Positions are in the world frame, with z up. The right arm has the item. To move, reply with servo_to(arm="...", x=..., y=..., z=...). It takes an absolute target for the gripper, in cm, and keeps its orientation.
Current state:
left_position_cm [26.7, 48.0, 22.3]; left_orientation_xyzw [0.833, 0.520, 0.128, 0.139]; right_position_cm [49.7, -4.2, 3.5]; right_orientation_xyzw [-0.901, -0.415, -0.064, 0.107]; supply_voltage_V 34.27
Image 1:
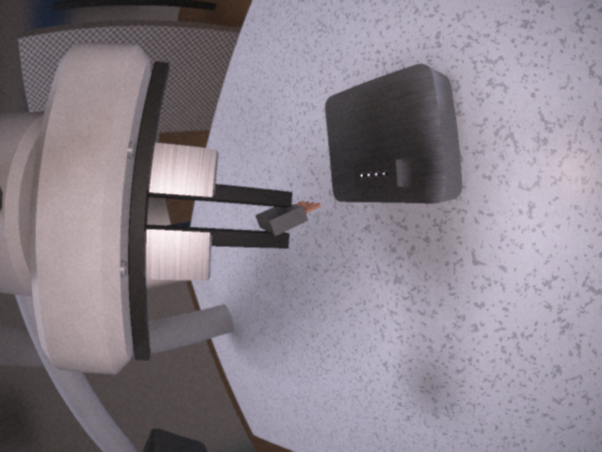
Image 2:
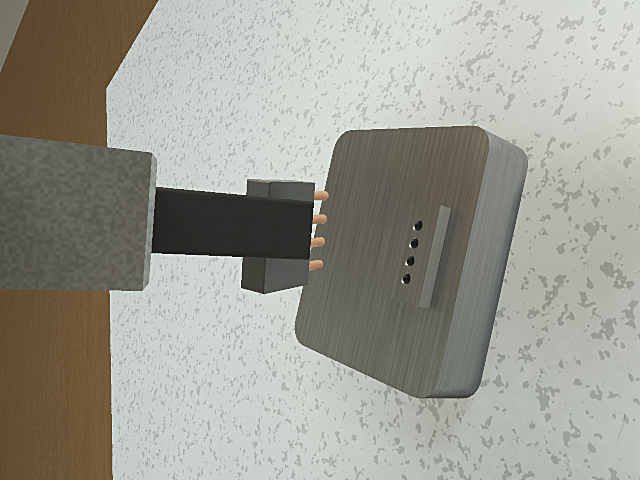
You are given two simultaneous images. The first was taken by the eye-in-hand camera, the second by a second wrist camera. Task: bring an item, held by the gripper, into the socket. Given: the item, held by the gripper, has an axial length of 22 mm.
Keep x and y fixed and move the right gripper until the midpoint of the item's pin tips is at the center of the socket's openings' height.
servo_to(arm="right", x=49.7, y=-4.2, z=-0.6)

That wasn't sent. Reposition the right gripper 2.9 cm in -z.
servo_to(arm="right", x=49.7, y=-4.2, z=0.6)
